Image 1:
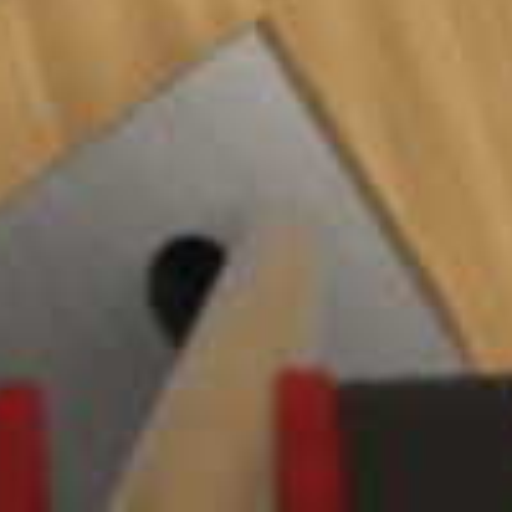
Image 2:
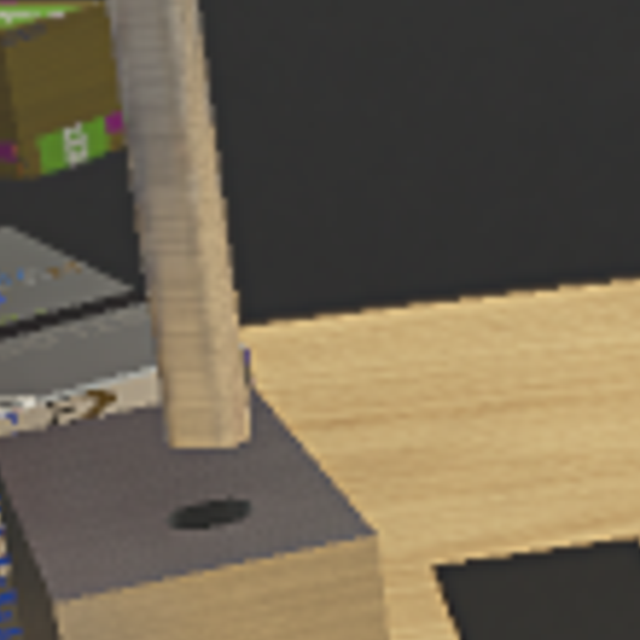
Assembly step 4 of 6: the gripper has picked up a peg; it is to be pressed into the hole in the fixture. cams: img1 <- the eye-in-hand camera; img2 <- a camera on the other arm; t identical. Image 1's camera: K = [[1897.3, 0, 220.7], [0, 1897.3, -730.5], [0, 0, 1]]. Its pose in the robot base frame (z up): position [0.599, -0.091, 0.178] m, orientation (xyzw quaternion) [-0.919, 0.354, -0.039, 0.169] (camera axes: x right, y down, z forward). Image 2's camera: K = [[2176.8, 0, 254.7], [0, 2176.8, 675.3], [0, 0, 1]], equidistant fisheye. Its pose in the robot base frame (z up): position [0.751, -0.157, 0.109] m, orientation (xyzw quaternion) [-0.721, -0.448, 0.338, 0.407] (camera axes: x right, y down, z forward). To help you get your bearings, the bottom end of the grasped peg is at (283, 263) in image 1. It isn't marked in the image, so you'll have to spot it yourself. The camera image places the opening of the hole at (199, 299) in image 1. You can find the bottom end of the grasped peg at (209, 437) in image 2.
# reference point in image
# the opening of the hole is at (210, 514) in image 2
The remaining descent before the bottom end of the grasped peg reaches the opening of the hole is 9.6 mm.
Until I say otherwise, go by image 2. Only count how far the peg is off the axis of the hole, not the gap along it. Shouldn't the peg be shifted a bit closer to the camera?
No
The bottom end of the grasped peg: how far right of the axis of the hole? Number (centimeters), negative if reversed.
0.1
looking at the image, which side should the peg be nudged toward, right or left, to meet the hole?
left
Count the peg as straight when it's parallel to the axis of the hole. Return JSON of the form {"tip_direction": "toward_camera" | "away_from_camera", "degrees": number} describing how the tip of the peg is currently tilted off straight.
{"tip_direction": "toward_camera", "degrees": 1.6}
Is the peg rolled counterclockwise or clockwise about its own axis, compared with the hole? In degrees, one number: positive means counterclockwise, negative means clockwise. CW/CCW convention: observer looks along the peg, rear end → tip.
-32.0
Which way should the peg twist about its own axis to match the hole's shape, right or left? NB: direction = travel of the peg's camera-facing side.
Right
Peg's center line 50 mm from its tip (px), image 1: (220, 473)
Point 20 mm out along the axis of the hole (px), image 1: (178, 359)
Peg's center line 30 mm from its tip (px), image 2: (164, 92)
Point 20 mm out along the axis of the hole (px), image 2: (179, 302)
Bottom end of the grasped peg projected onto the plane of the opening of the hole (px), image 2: (223, 541)
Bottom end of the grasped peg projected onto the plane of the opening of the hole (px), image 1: (285, 241)
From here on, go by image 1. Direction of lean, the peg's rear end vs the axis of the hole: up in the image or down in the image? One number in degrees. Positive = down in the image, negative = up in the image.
0.2
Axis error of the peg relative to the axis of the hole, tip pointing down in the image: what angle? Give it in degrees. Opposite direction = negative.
-0.2
